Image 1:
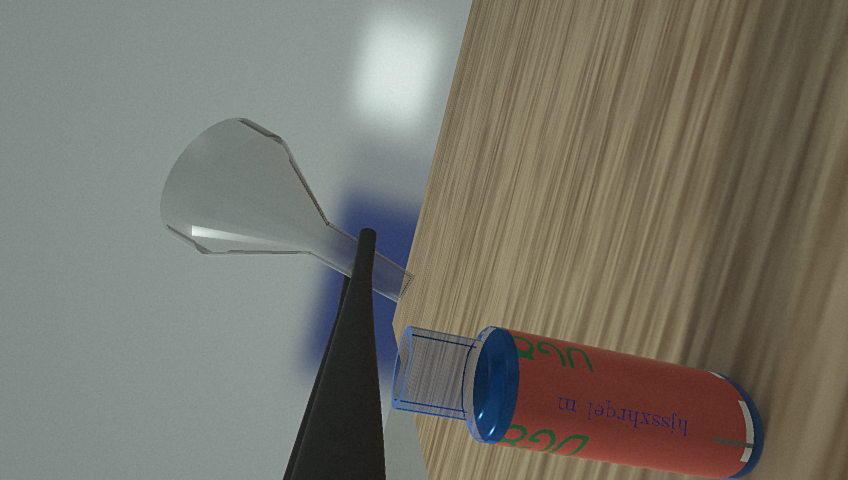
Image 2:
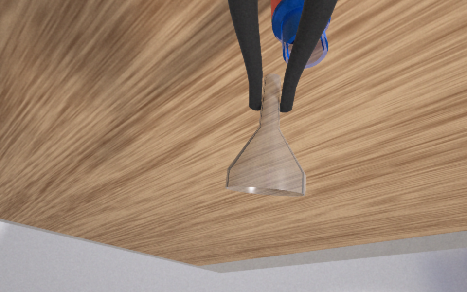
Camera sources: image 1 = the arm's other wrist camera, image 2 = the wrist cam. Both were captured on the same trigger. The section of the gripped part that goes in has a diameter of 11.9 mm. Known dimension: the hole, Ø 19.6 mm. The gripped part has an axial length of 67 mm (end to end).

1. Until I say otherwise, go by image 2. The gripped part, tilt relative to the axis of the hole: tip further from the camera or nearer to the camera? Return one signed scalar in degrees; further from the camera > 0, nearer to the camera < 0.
-19
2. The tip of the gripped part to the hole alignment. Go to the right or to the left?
Right
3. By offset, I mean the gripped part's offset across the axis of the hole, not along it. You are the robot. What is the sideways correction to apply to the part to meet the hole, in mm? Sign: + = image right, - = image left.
+19.3 mm
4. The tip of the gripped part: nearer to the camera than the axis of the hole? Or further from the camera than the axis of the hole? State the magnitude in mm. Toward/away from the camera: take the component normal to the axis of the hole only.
12.0 mm further
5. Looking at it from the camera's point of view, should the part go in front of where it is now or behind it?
front
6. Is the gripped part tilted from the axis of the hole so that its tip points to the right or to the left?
Right
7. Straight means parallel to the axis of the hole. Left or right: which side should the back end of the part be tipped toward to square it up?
Right
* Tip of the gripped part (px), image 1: (407, 289)
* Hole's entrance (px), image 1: (401, 365)
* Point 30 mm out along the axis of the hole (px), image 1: (300, 347)
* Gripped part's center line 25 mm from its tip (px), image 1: (335, 248)
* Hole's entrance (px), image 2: (305, 51)
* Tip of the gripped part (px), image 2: (272, 77)
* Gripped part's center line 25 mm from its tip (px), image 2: (269, 117)
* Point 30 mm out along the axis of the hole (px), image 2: (311, 90)
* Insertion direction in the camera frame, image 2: [0.05, -0.83, 0.56]
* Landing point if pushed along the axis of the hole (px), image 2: (272, 73)
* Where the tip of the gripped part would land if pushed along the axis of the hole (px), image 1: (418, 292)
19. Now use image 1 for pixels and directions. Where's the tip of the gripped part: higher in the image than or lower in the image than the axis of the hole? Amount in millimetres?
22.2 mm higher
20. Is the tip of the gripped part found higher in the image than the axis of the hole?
Yes
